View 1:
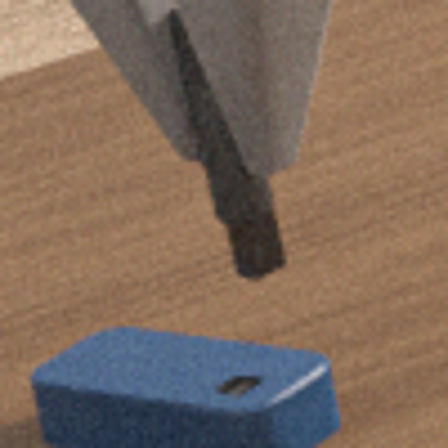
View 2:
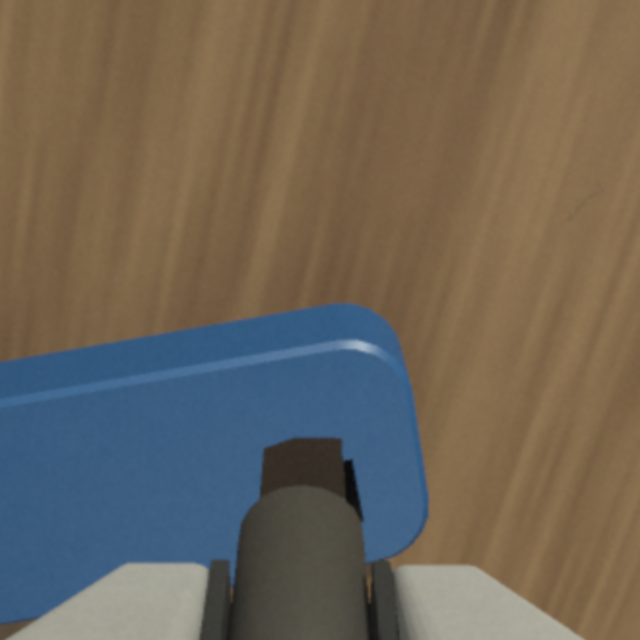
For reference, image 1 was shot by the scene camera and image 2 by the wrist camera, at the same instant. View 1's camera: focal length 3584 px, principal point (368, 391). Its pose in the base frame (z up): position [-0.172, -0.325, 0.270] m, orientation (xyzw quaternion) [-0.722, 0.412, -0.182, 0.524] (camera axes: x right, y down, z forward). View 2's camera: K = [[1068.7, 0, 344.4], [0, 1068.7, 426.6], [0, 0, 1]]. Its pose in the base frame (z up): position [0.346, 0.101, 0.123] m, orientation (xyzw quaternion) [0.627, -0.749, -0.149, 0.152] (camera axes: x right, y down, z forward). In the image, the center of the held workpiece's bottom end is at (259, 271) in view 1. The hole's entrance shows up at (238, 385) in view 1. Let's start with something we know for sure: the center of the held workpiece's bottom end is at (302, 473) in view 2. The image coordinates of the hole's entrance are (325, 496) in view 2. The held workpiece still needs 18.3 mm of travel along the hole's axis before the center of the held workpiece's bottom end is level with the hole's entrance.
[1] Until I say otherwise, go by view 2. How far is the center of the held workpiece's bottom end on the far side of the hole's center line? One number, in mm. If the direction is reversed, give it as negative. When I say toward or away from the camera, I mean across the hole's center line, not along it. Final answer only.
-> -12
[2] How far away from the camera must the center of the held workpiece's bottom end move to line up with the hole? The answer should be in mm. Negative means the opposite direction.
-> 12
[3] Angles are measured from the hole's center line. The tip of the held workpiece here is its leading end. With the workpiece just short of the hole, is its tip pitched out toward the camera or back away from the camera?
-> Out toward the camera
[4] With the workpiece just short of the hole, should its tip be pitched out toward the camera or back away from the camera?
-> Back away from the camera
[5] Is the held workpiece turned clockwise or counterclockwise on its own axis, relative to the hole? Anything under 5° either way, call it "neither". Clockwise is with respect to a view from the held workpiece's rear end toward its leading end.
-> clockwise
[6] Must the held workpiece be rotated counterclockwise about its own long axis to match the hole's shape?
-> yes
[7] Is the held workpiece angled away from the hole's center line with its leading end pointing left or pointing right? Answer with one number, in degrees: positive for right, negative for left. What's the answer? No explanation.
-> 1
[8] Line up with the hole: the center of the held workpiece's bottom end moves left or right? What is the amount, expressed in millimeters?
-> 2 mm right
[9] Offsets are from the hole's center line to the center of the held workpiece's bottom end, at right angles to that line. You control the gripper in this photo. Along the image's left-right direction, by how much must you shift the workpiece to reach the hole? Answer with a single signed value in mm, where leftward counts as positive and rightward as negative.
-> -2 mm
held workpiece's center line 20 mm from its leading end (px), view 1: (237, 174)
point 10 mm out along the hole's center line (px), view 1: (228, 337)
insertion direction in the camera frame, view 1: [0.17, 0.91, 0.38]
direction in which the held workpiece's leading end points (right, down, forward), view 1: [0.20, 0.90, 0.39]
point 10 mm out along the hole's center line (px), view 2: (327, 540)
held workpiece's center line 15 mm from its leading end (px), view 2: (301, 561)
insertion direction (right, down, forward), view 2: [-0.04, -0.41, 0.91]
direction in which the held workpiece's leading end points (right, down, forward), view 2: [-0.03, -0.44, 0.90]
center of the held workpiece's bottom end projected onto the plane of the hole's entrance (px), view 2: (301, 398)
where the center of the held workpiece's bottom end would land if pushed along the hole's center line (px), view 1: (276, 358)
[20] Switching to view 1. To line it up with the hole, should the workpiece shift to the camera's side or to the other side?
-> the camera's side
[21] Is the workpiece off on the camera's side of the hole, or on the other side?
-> the other side
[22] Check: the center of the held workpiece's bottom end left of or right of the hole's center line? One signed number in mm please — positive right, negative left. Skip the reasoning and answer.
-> 8
